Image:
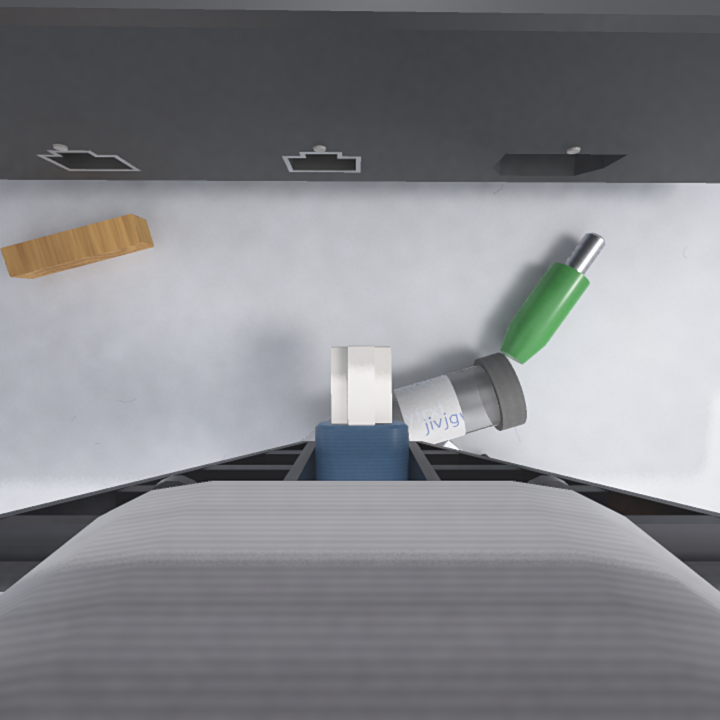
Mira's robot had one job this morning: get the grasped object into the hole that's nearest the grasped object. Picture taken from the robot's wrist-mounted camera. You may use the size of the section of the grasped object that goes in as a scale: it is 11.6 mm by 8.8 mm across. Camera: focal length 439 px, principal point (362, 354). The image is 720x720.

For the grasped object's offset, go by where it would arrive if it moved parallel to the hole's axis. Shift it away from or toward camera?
Toward

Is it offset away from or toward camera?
Away

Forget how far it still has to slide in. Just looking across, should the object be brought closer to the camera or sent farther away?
closer

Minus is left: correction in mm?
-7.1 mm

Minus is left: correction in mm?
-7.1 mm

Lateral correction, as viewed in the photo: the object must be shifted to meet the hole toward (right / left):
Left

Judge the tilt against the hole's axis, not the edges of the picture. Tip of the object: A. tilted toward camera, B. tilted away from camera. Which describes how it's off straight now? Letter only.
B

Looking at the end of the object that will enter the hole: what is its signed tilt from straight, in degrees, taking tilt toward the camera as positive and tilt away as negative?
-9°
